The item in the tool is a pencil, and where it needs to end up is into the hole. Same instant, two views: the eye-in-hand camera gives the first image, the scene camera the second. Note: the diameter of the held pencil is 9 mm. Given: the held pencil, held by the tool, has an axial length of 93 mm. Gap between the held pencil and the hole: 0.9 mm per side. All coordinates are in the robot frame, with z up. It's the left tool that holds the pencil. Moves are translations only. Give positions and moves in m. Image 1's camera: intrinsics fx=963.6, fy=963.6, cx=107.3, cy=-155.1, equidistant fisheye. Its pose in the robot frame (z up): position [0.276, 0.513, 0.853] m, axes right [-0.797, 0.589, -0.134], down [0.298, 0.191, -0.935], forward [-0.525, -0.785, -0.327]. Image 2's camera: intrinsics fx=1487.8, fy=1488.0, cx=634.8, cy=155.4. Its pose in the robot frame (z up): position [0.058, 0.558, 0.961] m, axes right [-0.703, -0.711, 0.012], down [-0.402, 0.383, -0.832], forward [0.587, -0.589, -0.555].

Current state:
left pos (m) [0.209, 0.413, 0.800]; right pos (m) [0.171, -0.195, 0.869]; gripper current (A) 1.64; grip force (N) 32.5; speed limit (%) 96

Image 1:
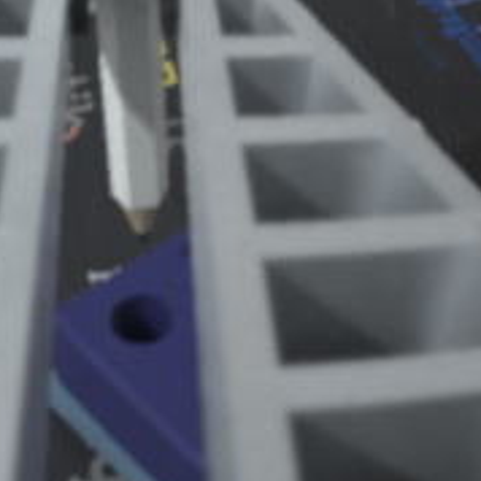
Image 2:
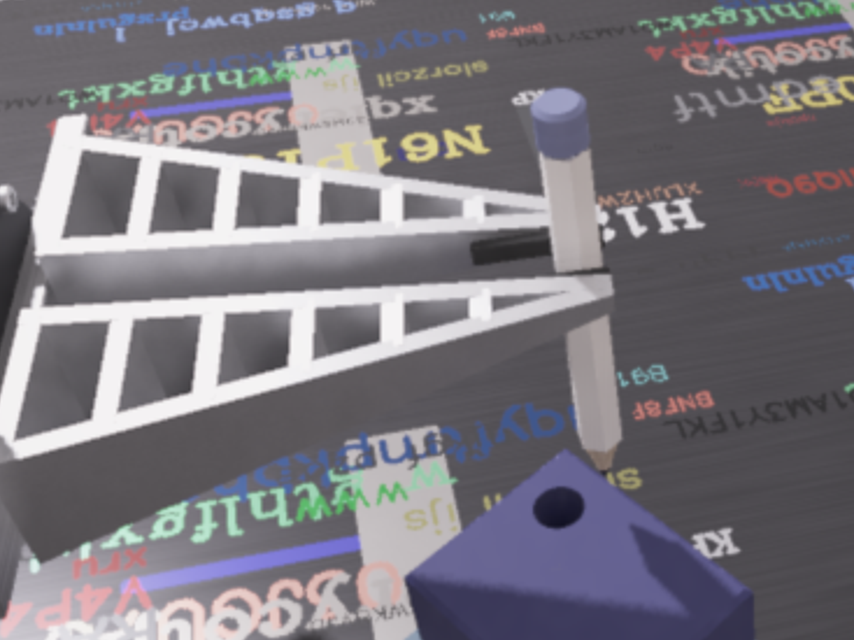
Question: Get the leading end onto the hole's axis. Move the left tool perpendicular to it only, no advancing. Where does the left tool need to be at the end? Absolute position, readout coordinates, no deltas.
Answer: [0.216, 0.421, 0.799]
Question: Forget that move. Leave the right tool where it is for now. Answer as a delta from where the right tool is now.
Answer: [0.000, 0.000, 0.000]
